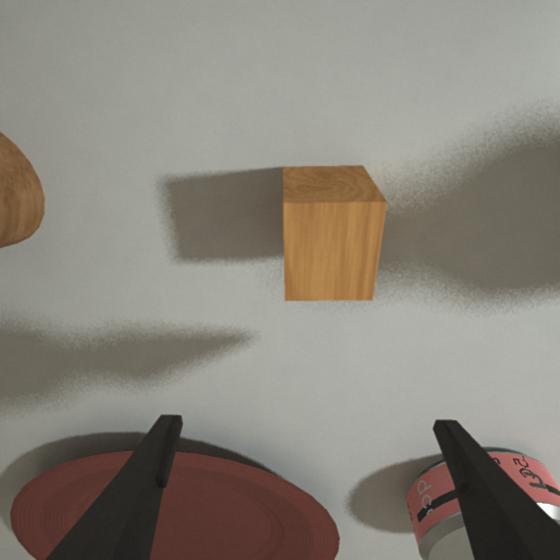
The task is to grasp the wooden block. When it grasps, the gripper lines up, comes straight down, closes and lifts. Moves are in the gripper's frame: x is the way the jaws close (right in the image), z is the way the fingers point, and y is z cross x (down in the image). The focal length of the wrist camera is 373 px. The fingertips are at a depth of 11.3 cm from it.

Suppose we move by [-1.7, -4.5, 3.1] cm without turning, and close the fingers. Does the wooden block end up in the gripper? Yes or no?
Yes

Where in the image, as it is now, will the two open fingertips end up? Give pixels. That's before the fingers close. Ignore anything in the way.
[133, 239] and [379, 244]

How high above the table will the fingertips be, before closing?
2.4 cm

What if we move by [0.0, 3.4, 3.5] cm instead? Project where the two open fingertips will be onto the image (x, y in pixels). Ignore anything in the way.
[210, 400] and [387, 403]

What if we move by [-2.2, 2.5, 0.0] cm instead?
[126, 465] and [351, 469]
